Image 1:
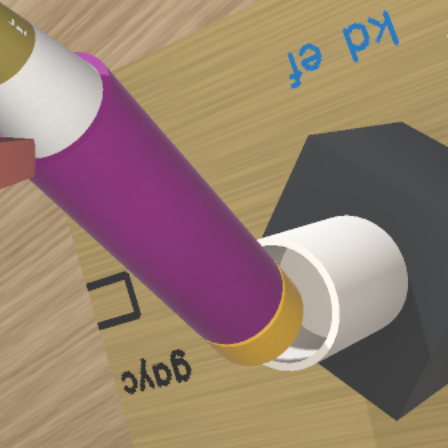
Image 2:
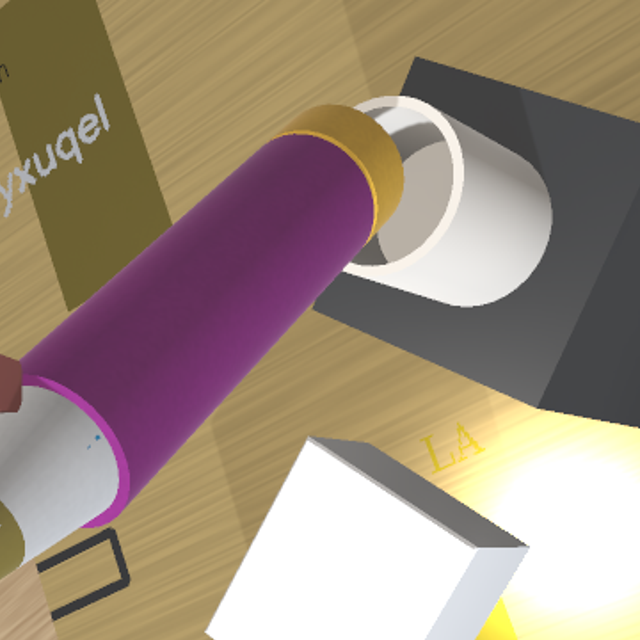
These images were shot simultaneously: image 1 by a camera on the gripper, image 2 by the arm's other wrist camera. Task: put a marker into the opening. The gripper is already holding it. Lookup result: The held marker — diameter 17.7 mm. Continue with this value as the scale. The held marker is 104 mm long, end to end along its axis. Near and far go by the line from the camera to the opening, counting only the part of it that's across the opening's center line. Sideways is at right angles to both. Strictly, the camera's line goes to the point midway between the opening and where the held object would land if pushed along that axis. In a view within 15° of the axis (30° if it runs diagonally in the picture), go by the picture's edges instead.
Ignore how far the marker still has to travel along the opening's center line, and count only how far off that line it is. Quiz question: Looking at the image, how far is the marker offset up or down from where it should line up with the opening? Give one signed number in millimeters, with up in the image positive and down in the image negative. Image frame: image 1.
-1 mm

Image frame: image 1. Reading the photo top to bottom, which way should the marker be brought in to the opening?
Toward the top

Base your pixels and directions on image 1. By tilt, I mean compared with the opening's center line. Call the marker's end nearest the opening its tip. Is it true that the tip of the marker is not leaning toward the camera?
Yes

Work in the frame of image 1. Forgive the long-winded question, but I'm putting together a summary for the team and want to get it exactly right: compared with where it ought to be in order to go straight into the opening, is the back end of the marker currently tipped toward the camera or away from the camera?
Toward

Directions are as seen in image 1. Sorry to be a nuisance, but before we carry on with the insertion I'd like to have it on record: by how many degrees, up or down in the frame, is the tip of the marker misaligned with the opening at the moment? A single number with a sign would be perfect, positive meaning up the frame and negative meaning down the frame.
-30°

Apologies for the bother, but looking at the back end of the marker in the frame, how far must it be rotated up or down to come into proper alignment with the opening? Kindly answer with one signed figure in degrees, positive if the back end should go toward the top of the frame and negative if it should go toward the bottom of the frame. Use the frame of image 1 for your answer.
-30°
